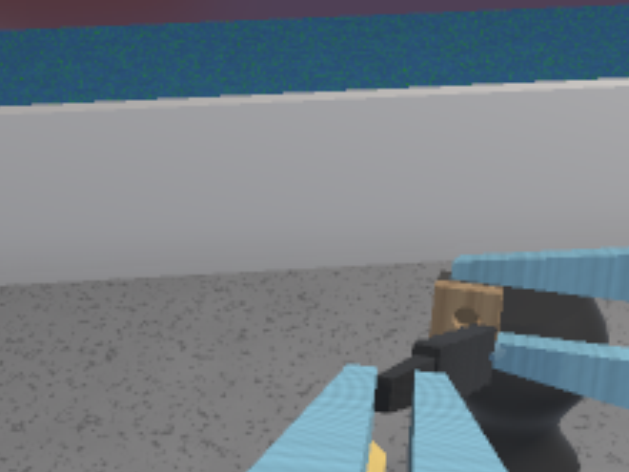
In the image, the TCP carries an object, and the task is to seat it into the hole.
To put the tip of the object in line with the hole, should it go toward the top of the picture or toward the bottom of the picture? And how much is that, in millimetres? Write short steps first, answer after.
Tip at (489,349), hole at (465,318)
Gap along the axis ≈ 30.5 mm
Pushed straight in, it lands at (491,321)
Its miss has a component of 1.5 px toward the bottom of the picture
Scale that way ≈ 3.7 px/mm
Offset = 1.5 / 3.7 = 0.4 mm
=> Up, 0.4 mm

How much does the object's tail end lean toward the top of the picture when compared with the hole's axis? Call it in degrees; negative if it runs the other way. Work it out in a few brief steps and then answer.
Tip at (489,349)
50 mm back along its center line: (414,381)
If it were straight, that would be at (484,421)
The difference has a component of 33.9 px toward the top of the picture
At about 5.52 px/mm, that's 33.9 / 5.52 = 6.1 mm
Its tail end leans asin(6.1 / 50) = 7° that way, so its tip points toward the bottom of the picture
=> 7
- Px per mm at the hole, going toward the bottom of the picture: 3.7
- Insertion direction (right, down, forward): [0.13, -0.13, 0.98]
